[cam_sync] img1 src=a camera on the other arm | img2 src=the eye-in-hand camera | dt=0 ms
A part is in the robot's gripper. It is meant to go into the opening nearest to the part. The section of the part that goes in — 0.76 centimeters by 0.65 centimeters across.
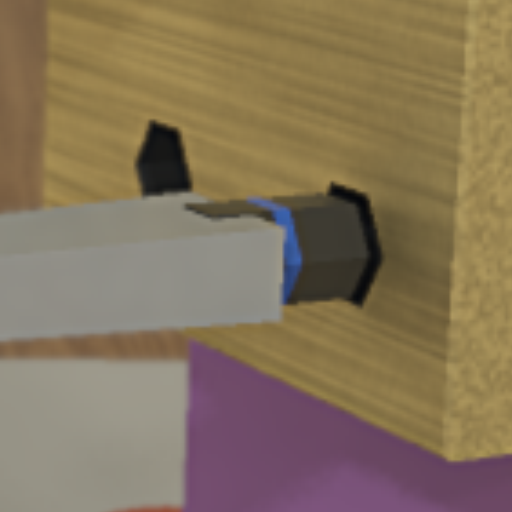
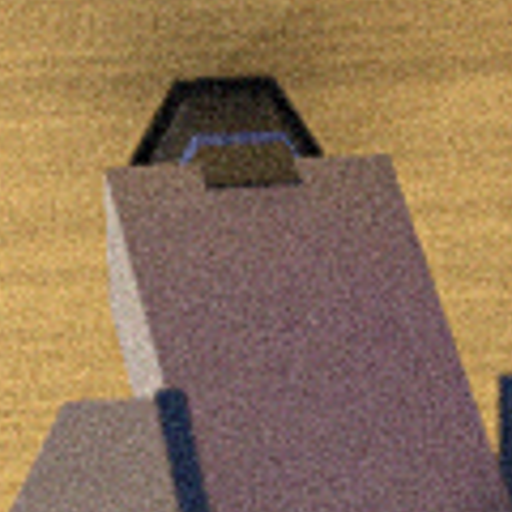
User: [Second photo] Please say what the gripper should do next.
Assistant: It's lined up and straight, so guide it straight in.
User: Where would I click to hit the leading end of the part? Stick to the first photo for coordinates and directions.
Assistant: (339, 245)
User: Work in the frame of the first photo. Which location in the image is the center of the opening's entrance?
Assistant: (346, 244)
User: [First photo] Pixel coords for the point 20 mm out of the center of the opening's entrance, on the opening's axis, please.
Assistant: (85, 268)
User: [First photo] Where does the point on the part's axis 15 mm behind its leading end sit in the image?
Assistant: (145, 263)
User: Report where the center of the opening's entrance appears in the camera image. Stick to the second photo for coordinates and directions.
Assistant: (226, 157)
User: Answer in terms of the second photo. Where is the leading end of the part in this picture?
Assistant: (227, 162)
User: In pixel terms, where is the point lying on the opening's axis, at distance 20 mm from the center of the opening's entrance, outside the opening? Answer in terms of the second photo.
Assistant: (281, 337)
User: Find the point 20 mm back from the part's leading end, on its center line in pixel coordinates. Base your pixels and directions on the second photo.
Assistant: (283, 343)
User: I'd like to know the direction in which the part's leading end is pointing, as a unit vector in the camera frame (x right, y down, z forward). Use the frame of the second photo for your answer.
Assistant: [0.01, -0.23, 0.97]
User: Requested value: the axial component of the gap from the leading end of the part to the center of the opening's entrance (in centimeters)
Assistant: 0.1
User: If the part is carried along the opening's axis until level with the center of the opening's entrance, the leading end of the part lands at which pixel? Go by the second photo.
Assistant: (226, 157)
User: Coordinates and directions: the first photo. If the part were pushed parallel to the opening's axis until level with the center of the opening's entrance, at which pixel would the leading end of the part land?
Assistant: (346, 244)
